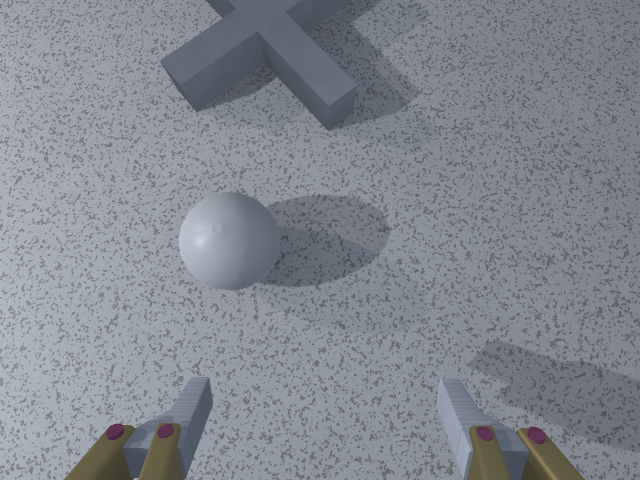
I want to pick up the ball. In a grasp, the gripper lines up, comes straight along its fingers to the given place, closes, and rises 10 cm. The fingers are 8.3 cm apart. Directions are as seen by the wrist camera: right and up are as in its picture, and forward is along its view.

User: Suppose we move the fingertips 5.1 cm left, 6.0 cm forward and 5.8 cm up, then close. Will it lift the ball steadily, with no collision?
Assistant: Yes.

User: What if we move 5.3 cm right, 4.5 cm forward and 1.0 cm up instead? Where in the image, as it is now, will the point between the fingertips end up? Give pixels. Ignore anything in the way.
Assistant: (431, 332)

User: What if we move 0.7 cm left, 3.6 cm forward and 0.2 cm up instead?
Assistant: (307, 354)

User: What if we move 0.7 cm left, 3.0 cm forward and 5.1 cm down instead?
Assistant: (308, 477)

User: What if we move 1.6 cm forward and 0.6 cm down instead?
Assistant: (323, 390)
